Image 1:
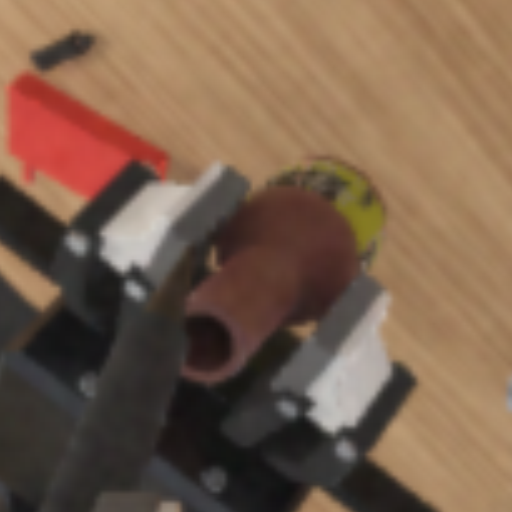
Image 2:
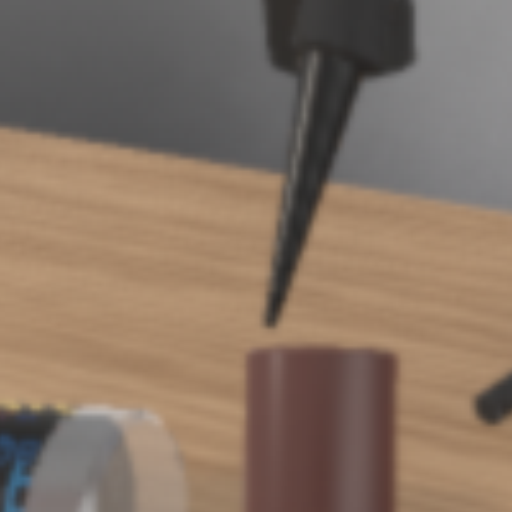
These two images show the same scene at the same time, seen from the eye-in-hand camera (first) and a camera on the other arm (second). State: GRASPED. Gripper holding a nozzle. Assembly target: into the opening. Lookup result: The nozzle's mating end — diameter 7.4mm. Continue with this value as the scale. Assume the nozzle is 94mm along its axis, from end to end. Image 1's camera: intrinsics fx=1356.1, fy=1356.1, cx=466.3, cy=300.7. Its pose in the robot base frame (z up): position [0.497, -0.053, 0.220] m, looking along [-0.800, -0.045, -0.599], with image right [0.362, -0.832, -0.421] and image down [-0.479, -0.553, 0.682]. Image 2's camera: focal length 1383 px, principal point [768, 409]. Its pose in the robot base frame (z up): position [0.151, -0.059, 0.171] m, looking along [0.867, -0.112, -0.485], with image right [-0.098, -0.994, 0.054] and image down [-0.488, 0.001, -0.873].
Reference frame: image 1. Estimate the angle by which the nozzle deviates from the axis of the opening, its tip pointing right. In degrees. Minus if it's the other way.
-10.1
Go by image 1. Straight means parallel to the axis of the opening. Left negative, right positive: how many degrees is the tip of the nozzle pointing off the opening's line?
-10.1°
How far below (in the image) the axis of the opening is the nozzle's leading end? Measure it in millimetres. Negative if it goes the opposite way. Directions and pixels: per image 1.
-19.2
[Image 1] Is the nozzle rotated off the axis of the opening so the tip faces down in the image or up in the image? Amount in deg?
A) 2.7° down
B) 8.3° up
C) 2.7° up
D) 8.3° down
B
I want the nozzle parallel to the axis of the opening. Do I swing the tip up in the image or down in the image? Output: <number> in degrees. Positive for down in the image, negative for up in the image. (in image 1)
8.3
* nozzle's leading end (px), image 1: [191, 245]
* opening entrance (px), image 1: [203, 343]
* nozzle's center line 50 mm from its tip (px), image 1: [129, 403]
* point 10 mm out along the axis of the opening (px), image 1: [182, 364]
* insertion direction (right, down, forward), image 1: [0.16, -0.32, 0.93]
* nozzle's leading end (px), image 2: [269, 327]
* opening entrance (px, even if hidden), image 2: [323, 352]
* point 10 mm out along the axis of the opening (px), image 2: [324, 259]
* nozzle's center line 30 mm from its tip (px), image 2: [329, 81]
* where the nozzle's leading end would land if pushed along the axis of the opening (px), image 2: [268, 365]
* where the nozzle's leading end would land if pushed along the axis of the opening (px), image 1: [201, 238]
